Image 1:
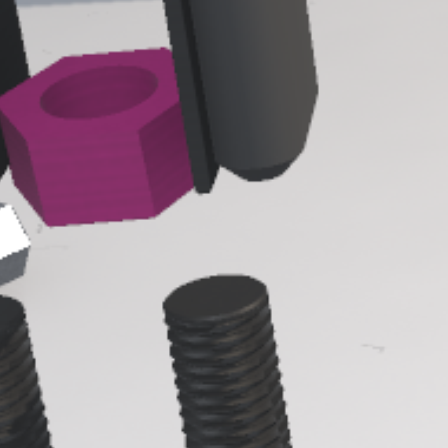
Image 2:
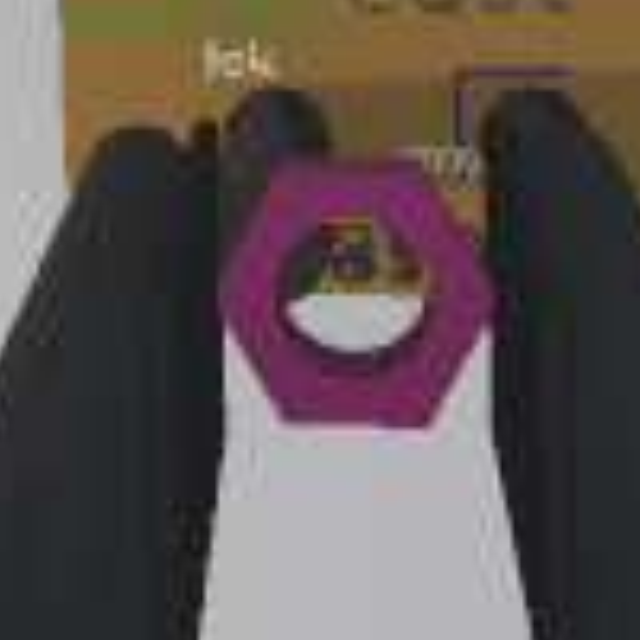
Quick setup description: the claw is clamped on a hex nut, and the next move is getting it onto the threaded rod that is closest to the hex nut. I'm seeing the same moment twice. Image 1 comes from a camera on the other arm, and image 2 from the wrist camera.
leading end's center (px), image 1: [117, 178]
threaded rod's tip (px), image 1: [214, 295]
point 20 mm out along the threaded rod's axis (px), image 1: [181, 87]
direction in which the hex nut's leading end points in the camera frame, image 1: [0.10, 0.88, 0.46]
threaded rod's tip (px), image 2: [266, 246]
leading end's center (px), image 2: [352, 274]
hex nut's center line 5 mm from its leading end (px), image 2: [353, 288]
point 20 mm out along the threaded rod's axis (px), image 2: [256, 341]
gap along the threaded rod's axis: 13.0 mm
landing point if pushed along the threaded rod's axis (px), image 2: [350, 218]
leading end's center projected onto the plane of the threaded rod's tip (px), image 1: [141, 311]

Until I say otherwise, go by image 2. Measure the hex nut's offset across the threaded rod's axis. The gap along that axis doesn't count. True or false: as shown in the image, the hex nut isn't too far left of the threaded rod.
True

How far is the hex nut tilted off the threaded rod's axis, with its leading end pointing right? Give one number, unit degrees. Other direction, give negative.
+1

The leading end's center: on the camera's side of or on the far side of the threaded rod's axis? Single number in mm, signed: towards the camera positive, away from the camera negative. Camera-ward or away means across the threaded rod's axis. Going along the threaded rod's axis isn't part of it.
+2.6

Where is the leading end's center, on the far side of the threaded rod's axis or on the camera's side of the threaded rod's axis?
camera's side

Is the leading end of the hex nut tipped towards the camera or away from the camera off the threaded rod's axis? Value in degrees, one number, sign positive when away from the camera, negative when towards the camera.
+8
